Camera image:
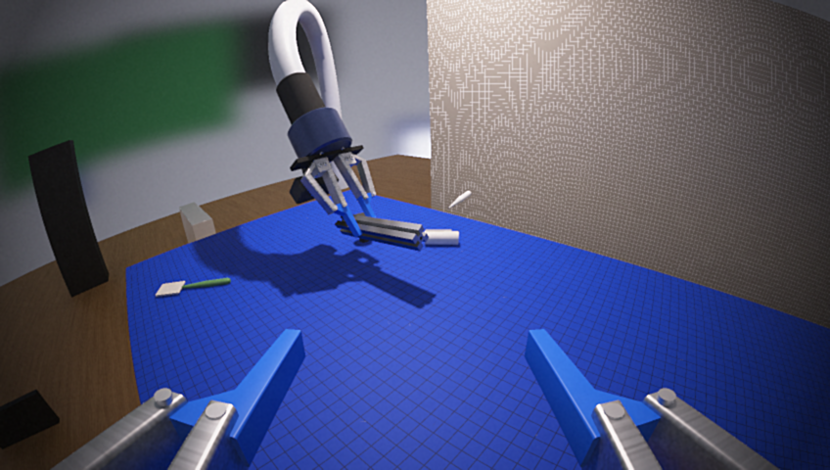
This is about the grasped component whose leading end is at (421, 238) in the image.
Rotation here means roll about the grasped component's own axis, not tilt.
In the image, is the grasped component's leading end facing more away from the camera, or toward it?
toward
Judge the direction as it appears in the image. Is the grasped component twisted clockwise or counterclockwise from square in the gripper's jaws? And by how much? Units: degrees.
counterclockwise, 30°
